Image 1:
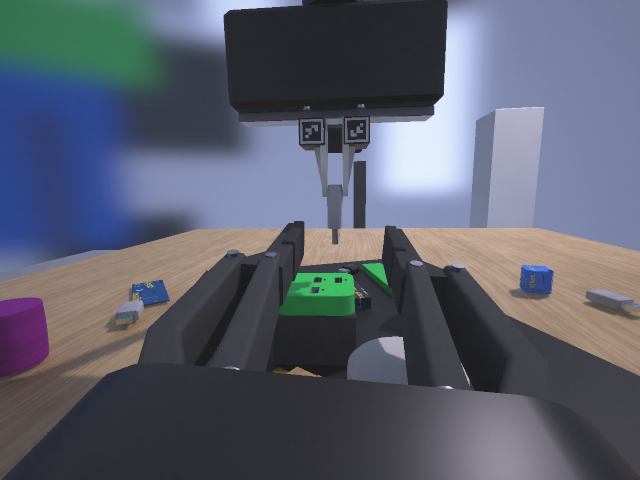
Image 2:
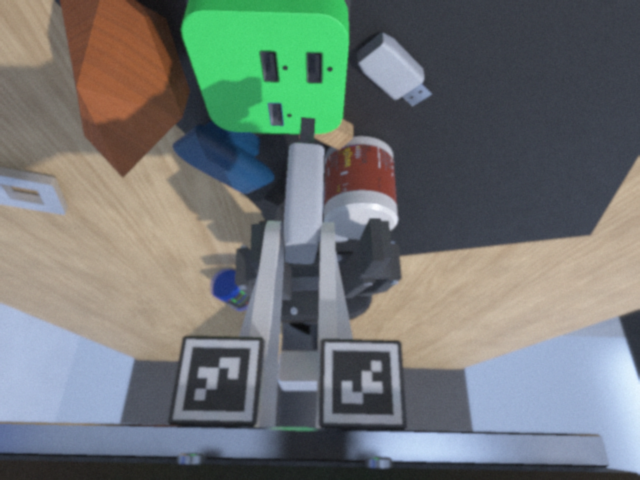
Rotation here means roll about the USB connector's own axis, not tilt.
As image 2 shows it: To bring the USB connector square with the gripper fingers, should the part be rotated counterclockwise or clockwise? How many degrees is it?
5° counterclockwise
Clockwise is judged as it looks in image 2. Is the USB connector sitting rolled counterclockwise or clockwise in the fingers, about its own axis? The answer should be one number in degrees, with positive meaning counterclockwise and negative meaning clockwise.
-5
